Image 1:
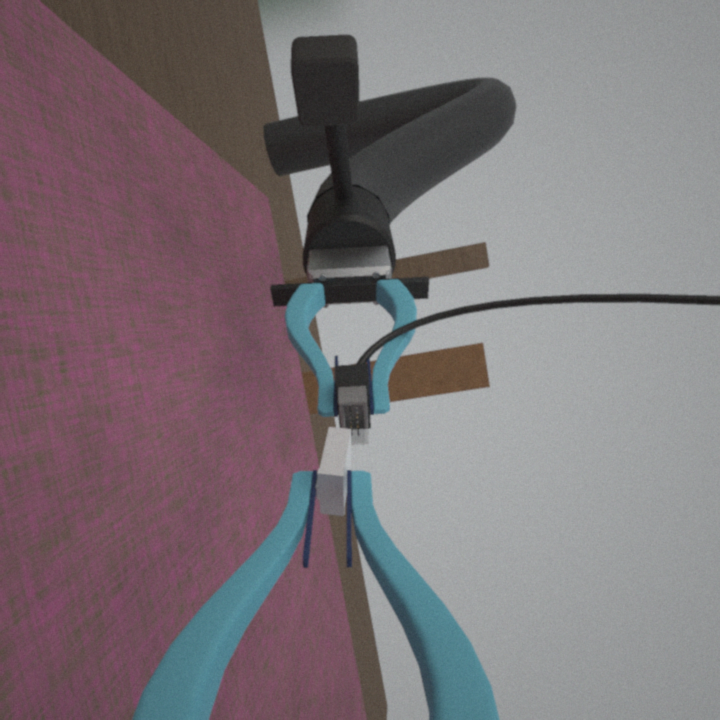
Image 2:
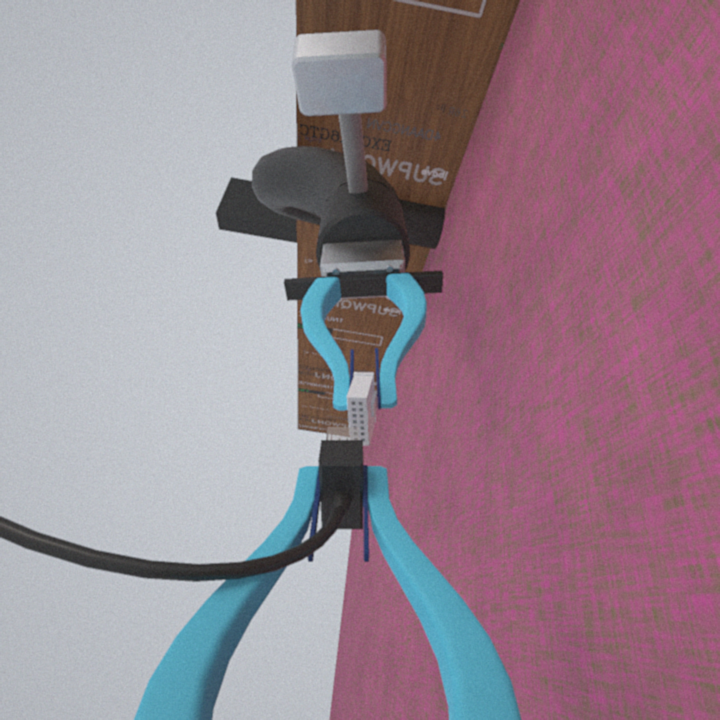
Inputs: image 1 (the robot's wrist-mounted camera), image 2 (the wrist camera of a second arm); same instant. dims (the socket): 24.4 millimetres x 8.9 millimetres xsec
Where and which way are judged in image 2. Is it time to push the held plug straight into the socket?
Not yet. Tilt the held plug's back end 8 degrees left, pivoting on its leading end. Roll it 3 degrees counterclockwise, as seen from its back end. Move the held plug 0.005 m left and 0.005 m away from the camera. Then guide it straight in.
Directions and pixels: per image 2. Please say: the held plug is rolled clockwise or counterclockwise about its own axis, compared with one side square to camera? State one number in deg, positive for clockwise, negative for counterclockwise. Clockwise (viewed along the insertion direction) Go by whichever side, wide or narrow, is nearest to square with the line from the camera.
17
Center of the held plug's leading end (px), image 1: [340, 447]
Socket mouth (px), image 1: [354, 424]
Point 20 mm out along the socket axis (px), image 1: [355, 462]
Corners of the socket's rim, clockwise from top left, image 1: [342, 405], [363, 404], [365, 442], [345, 443]
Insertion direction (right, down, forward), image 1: [-0.03, -0.63, 0.77]
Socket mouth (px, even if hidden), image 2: [343, 455]
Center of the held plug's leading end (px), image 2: [358, 421]
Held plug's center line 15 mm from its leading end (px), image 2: [363, 404]
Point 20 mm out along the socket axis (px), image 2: [345, 427]
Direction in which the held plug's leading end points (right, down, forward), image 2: [-0.15, 0.41, -0.90]
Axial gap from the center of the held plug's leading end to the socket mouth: 0.016 m
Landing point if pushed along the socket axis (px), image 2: [358, 444]
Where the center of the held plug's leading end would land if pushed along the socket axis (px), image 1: [340, 417]
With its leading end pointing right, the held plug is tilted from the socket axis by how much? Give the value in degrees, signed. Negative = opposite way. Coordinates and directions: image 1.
8
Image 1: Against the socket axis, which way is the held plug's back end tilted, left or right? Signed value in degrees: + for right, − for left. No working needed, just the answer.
-8
